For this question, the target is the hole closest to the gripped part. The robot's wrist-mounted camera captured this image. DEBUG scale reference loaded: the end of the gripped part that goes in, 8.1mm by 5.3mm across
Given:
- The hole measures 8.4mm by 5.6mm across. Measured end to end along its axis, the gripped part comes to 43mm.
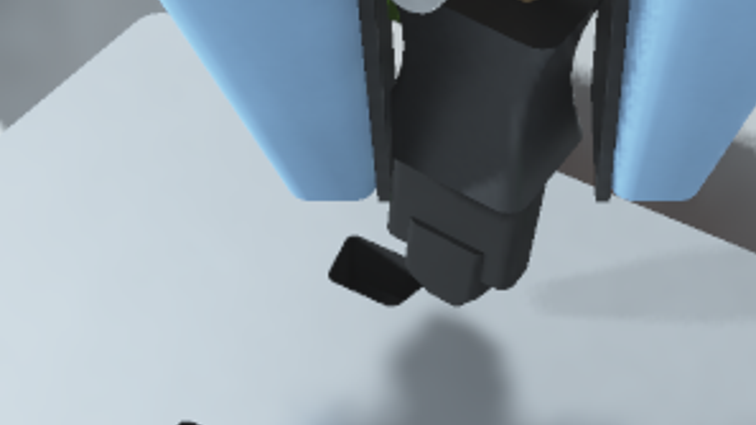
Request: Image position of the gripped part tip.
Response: [449, 290]
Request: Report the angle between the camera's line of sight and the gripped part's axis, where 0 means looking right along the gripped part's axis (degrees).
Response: 42°
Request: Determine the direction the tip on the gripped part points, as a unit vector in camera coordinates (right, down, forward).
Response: [-0.14, 0.58, 0.80]
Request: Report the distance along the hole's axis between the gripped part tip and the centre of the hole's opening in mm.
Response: 2.0 mm
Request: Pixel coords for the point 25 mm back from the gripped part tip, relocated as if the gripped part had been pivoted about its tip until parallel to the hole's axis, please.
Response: [464, 22]
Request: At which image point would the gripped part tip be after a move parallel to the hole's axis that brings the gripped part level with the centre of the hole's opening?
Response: [448, 308]
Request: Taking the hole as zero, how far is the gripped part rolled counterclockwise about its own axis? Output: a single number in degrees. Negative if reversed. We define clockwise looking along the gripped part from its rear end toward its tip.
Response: 0
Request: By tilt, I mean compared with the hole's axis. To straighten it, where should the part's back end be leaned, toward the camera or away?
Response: It should be leaned away from the camera.
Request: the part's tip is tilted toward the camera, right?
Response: no
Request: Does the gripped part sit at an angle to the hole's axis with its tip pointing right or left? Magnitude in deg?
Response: left, 4°
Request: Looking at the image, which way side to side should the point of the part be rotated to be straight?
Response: Right
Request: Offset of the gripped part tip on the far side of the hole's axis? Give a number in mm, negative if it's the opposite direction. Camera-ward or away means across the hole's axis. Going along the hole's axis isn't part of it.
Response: -3.7
